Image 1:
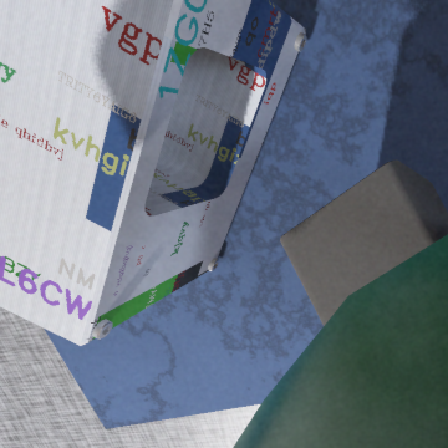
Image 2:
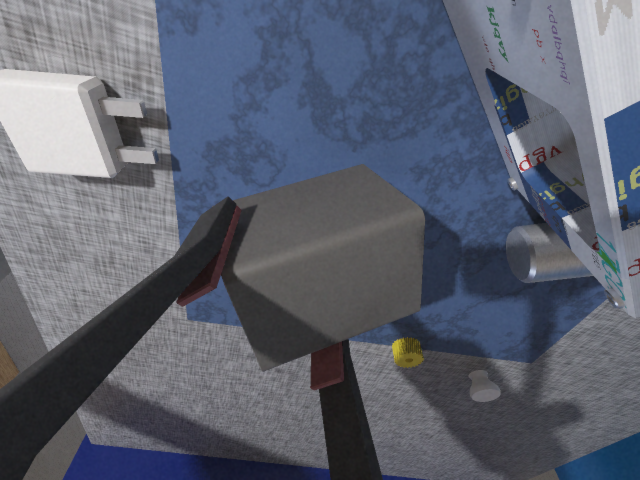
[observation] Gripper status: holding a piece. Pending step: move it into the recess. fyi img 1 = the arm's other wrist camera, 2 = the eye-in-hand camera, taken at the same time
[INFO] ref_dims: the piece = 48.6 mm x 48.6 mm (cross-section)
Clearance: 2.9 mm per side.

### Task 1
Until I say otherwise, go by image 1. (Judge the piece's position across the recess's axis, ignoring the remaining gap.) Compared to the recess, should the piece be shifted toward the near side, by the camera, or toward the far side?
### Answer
Toward the near side, 1.7 mm.
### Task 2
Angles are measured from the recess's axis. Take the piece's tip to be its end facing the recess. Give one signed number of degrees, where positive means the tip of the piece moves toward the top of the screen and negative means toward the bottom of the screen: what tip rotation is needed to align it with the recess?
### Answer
-31
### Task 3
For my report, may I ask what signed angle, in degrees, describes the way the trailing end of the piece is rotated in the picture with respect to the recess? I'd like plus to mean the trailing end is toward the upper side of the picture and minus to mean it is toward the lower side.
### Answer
-31°
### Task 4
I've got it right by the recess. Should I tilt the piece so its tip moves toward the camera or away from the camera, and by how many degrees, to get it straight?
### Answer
Tip toward the camera, 15°
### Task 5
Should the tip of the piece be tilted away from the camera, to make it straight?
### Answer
No
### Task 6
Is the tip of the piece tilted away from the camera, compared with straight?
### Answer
Yes
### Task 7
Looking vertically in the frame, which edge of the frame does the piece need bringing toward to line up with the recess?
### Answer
The bottom edge
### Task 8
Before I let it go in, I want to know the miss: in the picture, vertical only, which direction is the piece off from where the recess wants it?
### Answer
Up
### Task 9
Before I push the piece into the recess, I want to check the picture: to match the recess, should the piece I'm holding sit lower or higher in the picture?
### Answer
lower
